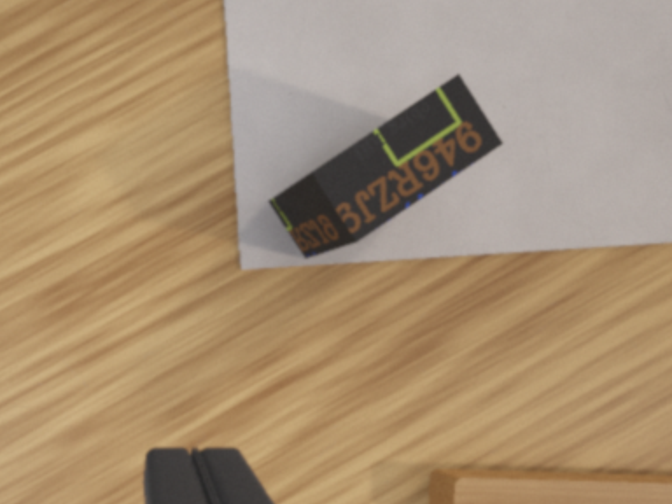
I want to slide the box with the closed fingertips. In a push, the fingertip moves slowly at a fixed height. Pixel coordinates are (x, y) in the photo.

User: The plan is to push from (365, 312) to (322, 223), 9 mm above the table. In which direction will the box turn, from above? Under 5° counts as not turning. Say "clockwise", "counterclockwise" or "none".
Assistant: clockwise
